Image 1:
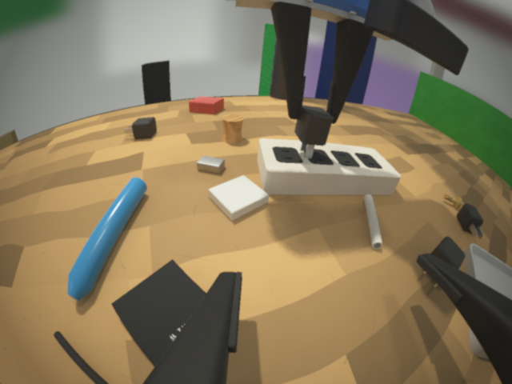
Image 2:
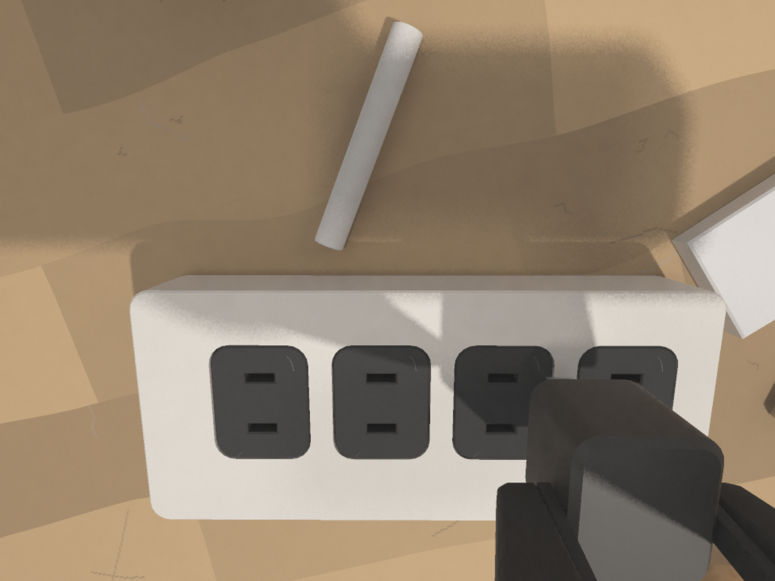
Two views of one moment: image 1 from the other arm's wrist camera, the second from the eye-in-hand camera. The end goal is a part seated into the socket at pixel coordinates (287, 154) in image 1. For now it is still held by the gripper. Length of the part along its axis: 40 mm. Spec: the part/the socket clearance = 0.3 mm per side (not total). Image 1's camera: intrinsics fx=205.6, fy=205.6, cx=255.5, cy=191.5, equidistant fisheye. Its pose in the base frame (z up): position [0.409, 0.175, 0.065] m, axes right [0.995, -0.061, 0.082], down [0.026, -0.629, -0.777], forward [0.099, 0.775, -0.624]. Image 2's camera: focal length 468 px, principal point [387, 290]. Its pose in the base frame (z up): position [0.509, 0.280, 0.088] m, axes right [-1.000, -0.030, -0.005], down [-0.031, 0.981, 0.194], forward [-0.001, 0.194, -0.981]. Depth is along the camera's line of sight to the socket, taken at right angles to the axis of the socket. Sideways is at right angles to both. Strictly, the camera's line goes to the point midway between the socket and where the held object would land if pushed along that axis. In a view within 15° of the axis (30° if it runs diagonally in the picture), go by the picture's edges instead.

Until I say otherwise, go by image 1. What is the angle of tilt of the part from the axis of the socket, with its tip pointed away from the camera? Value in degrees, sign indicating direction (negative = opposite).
0
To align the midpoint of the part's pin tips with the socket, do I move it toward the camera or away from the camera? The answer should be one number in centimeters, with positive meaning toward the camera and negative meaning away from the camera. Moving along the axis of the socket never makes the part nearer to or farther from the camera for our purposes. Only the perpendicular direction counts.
0.54
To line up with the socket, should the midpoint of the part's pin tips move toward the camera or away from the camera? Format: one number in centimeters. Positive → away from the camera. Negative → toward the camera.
-0.54
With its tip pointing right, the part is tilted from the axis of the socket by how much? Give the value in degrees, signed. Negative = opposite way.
-1
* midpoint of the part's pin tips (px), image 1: [305, 154]
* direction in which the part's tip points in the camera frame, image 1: [-0.10, 0.77, 0.63]
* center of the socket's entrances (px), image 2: [623, 404]
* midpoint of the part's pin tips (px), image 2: [556, 405]
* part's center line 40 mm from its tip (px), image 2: [645, 517]
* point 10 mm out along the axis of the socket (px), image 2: [646, 424]
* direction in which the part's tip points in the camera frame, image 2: [0.02, -0.18, 0.98]
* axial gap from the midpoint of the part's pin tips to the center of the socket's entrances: 0.12 cm
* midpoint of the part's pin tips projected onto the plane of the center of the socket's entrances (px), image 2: [555, 403]
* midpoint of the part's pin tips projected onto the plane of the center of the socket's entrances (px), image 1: [305, 155]
